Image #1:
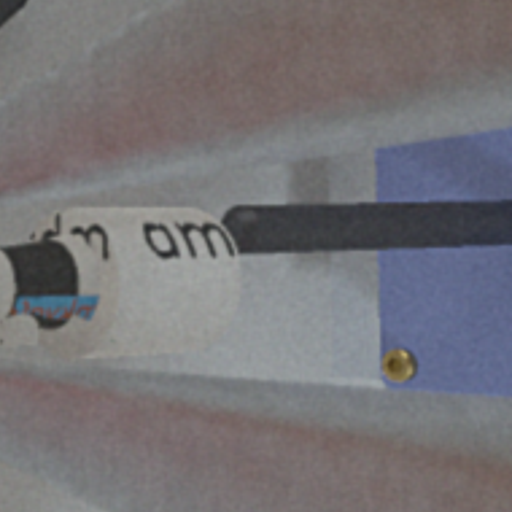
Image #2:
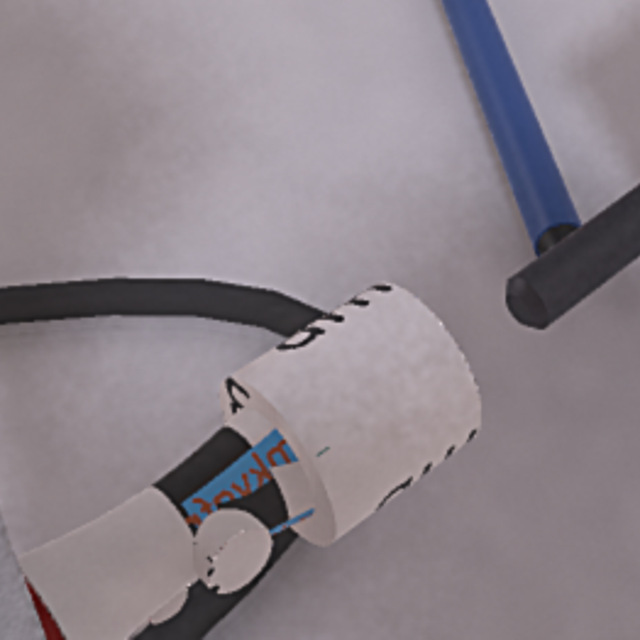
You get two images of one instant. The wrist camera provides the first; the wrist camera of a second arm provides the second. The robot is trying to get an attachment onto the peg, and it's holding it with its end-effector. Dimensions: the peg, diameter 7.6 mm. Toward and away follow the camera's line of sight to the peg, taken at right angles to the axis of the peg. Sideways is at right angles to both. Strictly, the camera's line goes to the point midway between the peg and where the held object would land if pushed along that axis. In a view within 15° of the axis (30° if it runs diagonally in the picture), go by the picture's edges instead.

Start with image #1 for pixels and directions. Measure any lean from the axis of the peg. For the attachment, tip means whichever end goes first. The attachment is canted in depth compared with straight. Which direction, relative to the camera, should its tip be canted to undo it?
Toward the camera
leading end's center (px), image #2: (423, 360)
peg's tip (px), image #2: (518, 310)
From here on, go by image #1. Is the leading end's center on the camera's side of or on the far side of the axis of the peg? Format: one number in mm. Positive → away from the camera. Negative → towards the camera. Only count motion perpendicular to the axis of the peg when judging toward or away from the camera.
-12
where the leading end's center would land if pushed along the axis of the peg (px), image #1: (298, 275)
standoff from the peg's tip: 19 mm
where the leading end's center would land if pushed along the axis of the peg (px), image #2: (552, 265)
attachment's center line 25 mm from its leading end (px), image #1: (26, 285)
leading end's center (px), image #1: (184, 280)
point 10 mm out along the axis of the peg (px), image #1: (175, 231)
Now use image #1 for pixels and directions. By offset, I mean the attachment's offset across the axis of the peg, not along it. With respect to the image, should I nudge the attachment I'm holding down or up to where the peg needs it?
up
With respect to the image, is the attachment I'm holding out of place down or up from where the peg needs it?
down
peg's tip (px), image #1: (230, 230)
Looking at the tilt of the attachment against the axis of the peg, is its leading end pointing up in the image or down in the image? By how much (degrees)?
down, 1°
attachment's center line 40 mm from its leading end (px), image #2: (83, 594)
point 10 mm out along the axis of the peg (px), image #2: (457, 355)
